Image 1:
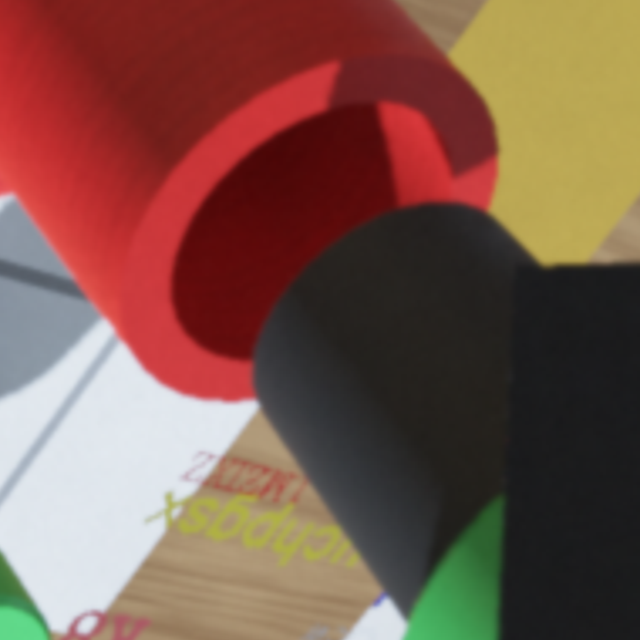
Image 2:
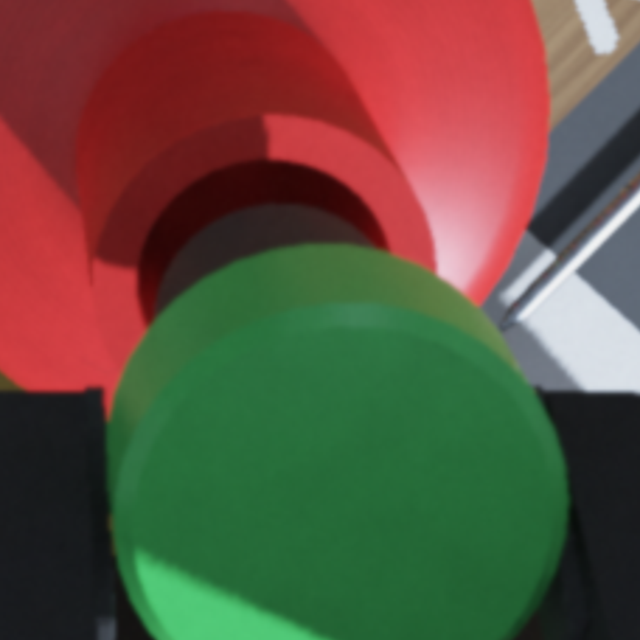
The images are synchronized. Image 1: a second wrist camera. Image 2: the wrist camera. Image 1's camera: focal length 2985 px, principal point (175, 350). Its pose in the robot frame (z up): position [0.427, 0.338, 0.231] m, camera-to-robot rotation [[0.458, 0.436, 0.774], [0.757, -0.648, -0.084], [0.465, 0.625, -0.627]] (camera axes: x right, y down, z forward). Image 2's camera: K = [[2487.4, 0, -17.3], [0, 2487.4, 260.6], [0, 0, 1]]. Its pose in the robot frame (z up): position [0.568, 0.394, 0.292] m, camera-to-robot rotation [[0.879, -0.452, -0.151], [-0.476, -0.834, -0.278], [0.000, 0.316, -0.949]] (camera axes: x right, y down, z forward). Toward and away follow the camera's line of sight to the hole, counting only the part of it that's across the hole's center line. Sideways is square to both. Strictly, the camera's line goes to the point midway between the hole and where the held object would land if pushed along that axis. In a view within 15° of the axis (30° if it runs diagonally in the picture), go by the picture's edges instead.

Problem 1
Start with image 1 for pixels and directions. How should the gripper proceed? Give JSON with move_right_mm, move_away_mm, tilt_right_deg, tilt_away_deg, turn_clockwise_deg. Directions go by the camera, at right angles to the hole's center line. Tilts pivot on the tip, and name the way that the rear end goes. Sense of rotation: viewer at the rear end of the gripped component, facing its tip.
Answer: {"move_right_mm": 0.0, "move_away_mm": 0.1, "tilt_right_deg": 0, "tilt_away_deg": 0, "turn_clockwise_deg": 0}
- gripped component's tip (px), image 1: (385, 323)
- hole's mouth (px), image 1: (313, 235)
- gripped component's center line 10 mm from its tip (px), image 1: (481, 440)
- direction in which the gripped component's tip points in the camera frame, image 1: [-0.47, -0.62, 0.63]
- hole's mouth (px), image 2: (264, 282)
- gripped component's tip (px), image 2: (276, 321)
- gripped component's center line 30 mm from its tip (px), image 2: (335, 500)
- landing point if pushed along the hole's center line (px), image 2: (263, 283)
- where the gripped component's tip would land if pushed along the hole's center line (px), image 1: (312, 235)
